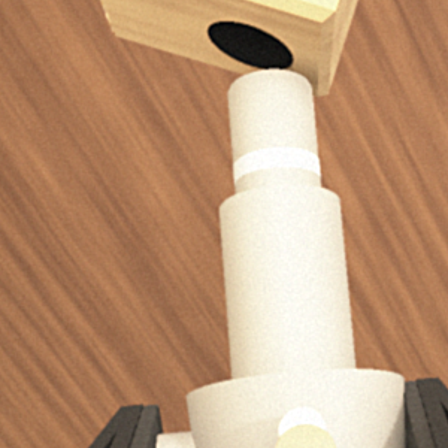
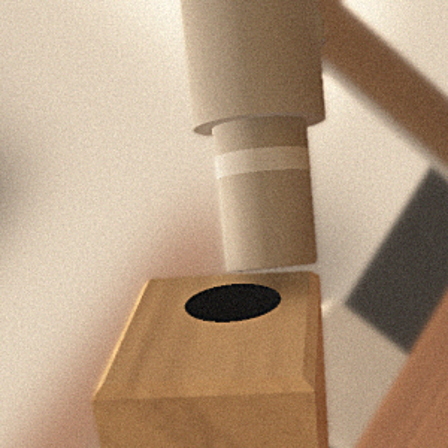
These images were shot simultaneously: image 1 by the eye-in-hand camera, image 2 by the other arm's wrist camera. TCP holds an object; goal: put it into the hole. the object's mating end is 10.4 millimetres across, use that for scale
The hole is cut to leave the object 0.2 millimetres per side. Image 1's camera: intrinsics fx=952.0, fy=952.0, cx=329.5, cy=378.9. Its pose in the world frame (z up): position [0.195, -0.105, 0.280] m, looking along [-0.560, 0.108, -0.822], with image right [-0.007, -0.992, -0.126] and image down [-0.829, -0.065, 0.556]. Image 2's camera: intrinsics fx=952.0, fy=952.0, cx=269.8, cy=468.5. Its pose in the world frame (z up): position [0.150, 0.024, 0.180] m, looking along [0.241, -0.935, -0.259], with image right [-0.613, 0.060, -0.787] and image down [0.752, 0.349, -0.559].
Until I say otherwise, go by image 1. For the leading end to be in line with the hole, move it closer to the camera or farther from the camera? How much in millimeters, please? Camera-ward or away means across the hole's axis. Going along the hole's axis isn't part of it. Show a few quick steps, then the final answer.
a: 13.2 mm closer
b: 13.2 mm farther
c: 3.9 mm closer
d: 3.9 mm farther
Image 1: leading end at [269, 89], hole at [250, 46]
Image 2: leading end at [272, 268], hole at [232, 302]
Let g be the gap along the axis, d the offset away from image 1's camera, and s the offset to the right in image 1
s ≈ 3.7 mm
In image 1 it looks 3.9 mm out along the axis: 0.91 g + 0.41 d - 0.01 s = 3.9
In image 2 it looks 4.8 mm across the axis (right is positive): 0.95 d + 0.3 s = 4.8
Solving: g = 2.6 mm, d = 3.9 mm
Final answer: c

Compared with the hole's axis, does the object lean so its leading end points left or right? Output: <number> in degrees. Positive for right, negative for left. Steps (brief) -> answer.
Leading end at [269, 89]
30 mm back along its center line: [290, 326]
If it were straight, that would be at [195, 318]
The difference has a component of 90.8 px right
At about 8.47 px/mm, that's 90.8 / 8.47 = 10.7 mm
Its tail end leans asin(10.7 / 30) = 21° that way, so its leading end points left
Final answer: -21

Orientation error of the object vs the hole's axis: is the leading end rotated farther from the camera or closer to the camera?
Farther
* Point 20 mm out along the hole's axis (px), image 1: [199, 202]
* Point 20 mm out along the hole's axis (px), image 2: [212, 114]
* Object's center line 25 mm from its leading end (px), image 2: [251, 29]
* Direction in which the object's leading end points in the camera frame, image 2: [0.09, 0.98, 0.19]
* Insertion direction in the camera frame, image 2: [0.08, 0.84, 0.54]
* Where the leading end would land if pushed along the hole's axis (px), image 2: [273, 289]
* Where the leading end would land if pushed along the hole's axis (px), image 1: [275, 70]

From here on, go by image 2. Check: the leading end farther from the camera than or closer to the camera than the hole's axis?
Farther

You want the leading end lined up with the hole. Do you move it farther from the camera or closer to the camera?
Closer
